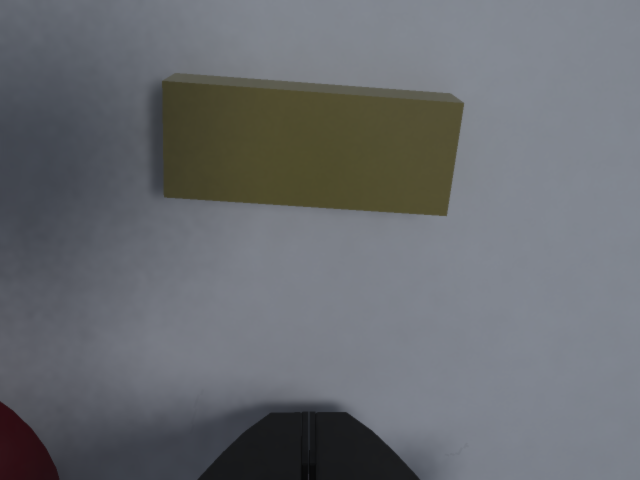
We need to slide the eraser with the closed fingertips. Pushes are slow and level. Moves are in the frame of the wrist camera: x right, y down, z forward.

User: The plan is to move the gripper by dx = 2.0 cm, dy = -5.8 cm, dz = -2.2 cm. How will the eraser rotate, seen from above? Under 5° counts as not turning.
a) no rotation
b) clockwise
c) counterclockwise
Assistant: c
